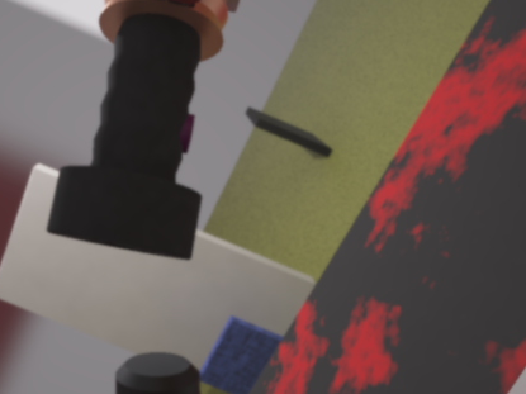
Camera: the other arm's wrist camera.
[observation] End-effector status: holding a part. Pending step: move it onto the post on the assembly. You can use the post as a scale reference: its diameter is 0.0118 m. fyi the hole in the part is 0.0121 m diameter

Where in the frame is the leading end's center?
[118, 246]
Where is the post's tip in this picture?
[157, 363]
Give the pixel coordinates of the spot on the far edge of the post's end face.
[155, 352]
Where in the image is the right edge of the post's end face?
[189, 362]
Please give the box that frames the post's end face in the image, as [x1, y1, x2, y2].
[125, 352, 189, 376]
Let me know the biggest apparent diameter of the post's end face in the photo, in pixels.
65 px
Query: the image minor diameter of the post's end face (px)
24 px
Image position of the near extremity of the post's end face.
[158, 376]
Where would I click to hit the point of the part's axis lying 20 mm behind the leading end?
[143, 120]
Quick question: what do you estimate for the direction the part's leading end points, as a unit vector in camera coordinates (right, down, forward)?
[-0.19, 0.97, -0.14]
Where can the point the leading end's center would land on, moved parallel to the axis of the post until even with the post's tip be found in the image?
[121, 350]
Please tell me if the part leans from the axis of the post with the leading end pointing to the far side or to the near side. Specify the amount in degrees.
Near side, 9°
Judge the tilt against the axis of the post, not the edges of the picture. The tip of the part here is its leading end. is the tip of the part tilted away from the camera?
no
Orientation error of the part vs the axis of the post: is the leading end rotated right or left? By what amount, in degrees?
Left, 12°
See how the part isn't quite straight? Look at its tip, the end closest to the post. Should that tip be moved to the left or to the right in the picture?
Right
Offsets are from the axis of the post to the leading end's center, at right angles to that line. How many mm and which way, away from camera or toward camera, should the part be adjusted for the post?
6 mm toward the camera.
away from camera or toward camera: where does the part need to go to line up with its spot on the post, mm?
toward camera, 6 mm
